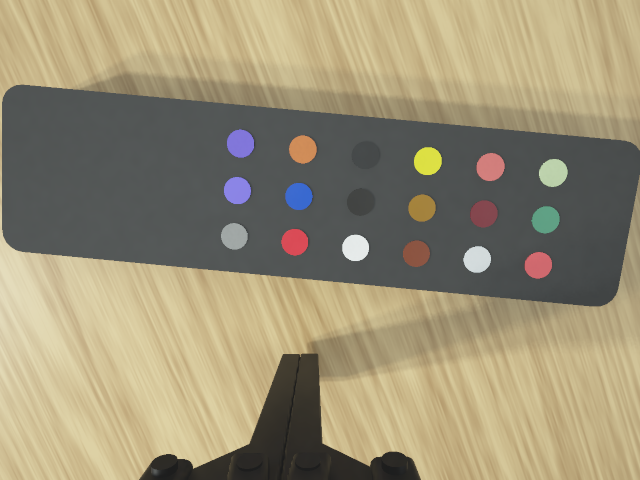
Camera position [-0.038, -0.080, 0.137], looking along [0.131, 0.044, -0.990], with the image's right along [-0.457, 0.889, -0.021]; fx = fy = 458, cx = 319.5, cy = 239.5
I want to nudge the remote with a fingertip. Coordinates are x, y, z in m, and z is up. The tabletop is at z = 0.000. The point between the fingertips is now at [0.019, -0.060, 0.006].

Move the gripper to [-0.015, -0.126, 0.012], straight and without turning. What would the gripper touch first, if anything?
The remote
